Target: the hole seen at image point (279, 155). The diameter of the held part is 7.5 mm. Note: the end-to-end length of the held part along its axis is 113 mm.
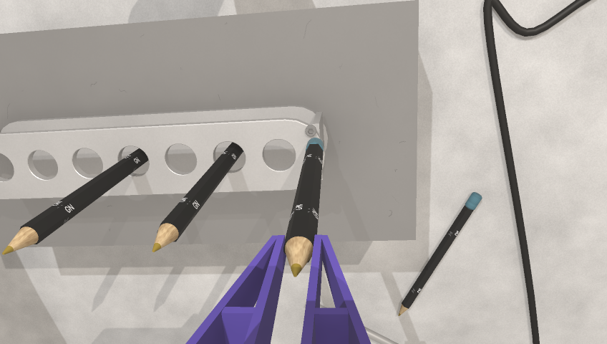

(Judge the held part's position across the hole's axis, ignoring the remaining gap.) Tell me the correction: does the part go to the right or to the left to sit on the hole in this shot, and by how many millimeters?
To the left, 13.7 millimeters
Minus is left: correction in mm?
-13.7 mm
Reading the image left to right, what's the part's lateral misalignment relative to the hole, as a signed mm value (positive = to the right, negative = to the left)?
+13.7 mm
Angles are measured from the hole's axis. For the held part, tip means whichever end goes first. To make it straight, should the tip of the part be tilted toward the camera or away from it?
The tip should be tilted 4° toward the camera.
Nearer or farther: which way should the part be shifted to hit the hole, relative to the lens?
Farther
